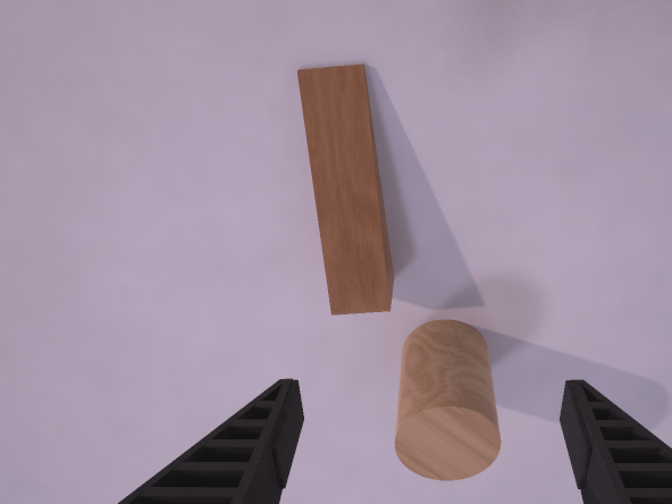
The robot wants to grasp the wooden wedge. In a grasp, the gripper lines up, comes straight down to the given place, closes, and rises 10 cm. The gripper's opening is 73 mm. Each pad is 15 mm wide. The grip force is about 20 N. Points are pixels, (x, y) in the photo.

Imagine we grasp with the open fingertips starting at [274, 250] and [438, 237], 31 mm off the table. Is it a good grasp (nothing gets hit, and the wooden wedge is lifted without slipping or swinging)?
No.
